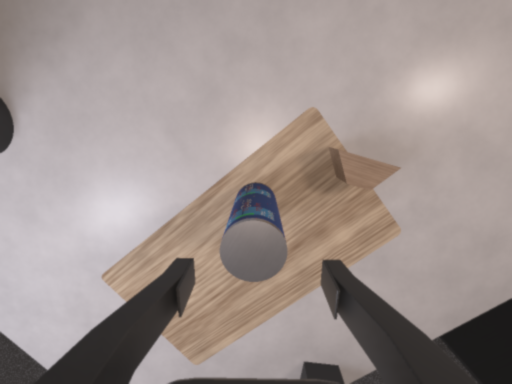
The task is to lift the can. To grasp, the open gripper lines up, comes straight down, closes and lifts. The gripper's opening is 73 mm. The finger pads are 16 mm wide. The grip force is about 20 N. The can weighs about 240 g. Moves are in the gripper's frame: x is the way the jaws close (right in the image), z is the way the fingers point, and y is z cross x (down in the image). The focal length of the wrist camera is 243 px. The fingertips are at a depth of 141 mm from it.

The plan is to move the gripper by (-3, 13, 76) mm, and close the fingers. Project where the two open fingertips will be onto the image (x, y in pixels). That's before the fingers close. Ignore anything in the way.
(214, 234) and (296, 235)

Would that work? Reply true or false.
true

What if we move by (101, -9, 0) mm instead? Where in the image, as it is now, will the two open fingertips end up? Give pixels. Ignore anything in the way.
(372, 259) and (502, 260)

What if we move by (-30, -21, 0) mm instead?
(138, 236) and (269, 237)
